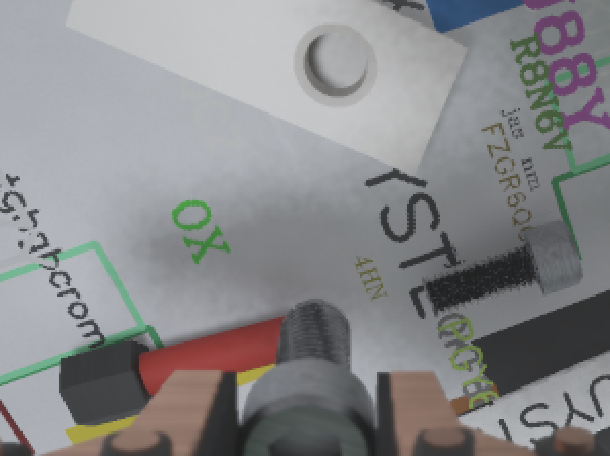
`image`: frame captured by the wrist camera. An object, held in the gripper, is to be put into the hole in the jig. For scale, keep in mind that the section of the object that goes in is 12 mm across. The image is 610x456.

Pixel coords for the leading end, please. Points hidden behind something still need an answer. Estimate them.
(316, 329)

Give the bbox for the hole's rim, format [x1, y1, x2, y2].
[303, 33, 367, 98]

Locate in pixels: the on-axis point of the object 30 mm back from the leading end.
(309, 414)

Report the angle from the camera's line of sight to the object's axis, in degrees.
25°

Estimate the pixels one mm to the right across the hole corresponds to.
4.8

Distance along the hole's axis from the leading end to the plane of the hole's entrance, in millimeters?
Hard to tell from nearly end-on: roughly 37 to 59 mm. A look from the side would settle it.

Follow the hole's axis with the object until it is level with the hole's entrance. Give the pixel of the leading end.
(325, 244)

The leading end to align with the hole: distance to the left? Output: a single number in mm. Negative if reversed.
-5.8

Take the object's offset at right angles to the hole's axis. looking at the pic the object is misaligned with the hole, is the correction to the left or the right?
to the right

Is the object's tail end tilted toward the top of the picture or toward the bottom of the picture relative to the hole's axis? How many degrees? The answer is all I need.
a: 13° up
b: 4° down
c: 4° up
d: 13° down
b

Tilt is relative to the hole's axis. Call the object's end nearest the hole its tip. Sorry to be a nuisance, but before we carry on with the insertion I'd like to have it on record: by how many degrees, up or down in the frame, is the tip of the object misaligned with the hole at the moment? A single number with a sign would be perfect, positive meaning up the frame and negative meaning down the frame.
+4°

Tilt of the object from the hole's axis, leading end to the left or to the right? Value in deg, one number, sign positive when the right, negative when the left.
0

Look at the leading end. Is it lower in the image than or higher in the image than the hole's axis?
Lower
